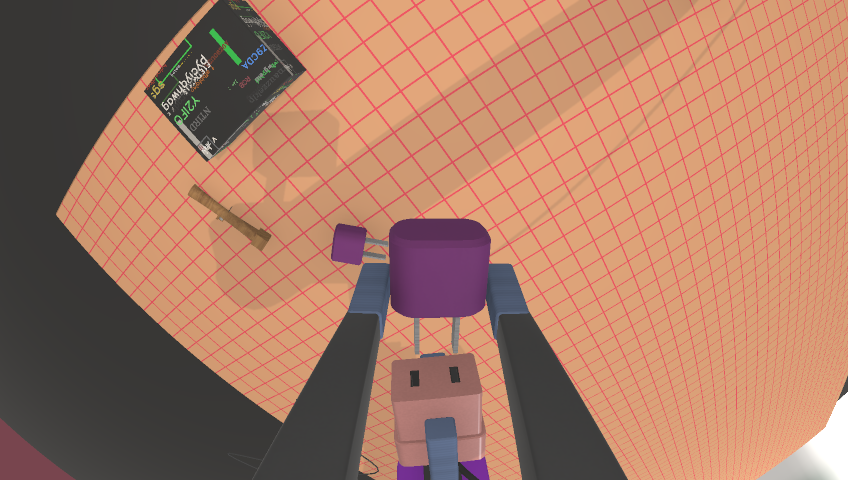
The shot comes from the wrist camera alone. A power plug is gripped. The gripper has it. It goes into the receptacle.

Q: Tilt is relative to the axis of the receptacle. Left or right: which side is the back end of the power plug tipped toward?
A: Right
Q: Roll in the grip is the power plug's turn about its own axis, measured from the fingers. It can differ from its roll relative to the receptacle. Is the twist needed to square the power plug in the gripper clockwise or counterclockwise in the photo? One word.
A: clockwise
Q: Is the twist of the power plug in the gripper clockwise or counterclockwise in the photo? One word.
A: counterclockwise
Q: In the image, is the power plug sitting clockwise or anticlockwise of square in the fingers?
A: anticlockwise
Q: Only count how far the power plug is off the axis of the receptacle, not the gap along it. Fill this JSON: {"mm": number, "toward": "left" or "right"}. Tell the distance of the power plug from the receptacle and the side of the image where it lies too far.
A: {"mm": 1.0, "toward": "right"}
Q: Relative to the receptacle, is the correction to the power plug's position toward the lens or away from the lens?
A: Toward the lens
